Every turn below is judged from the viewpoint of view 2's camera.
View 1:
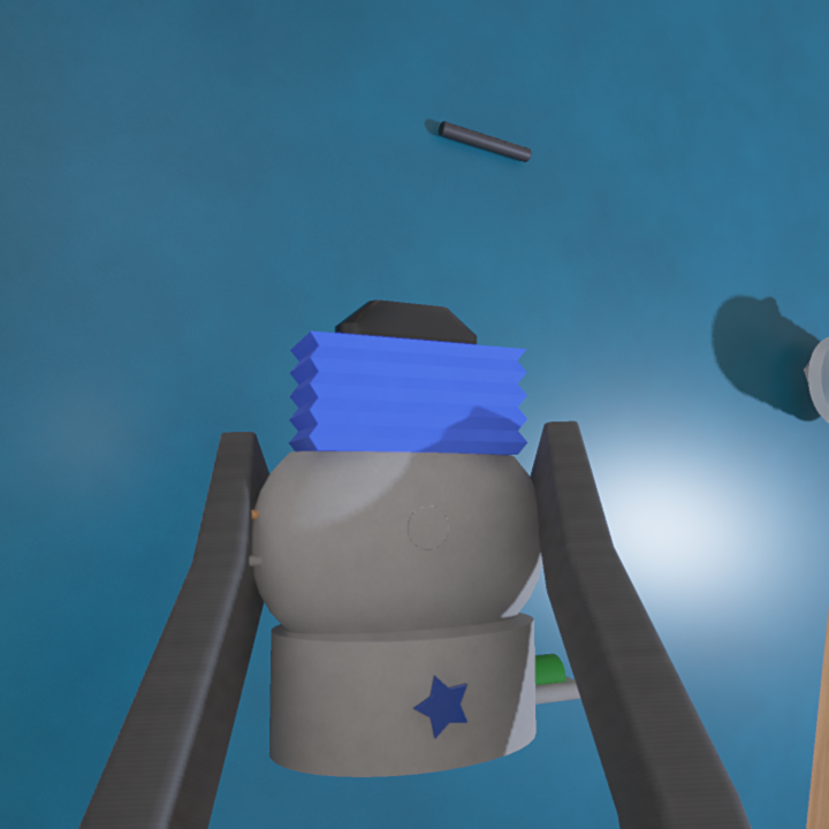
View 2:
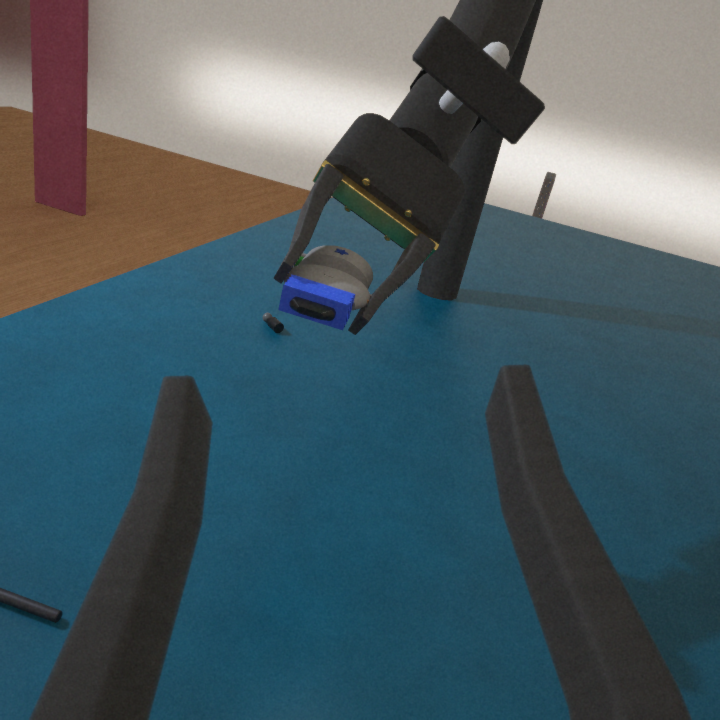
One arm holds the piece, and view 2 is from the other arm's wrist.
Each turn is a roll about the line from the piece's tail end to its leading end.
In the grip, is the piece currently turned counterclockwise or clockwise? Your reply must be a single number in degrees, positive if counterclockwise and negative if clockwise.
20
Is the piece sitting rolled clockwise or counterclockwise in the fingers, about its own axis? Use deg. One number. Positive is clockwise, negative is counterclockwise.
-20
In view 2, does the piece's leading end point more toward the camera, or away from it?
toward
